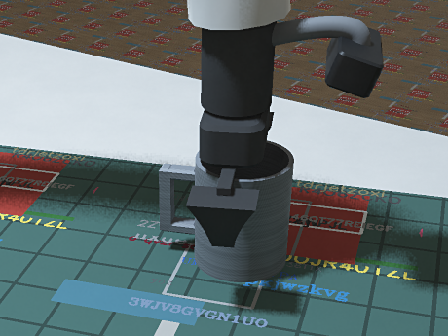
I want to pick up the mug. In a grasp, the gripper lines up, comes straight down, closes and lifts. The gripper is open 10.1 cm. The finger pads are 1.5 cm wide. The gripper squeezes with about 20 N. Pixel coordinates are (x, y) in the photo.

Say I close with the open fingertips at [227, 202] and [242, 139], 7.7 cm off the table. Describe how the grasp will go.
It's held firmly, and lifts cleanly.
